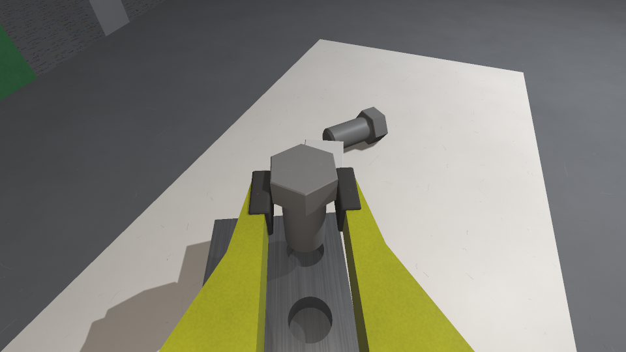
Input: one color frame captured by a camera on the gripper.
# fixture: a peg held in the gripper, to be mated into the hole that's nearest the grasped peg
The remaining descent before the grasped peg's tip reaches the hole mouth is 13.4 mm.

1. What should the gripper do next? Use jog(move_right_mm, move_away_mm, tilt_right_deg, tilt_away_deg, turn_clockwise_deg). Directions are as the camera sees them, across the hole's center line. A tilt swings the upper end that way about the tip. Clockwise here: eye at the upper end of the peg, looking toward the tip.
jog(0.0, 0.0, 0, 0, 0)

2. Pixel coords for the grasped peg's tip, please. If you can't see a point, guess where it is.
x=305, y=236

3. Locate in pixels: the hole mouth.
x=305, y=249

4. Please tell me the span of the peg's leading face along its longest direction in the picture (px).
32 px

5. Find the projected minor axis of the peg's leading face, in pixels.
27 px

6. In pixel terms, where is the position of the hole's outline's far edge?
x=304, y=233

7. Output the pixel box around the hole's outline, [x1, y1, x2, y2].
[286, 233, 324, 266]

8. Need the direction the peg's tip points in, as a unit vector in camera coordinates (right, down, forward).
[0.00, 0.71, 0.71]

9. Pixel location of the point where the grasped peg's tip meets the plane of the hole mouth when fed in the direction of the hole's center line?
x=305, y=249

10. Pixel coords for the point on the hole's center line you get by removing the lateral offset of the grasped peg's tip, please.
x=305, y=236
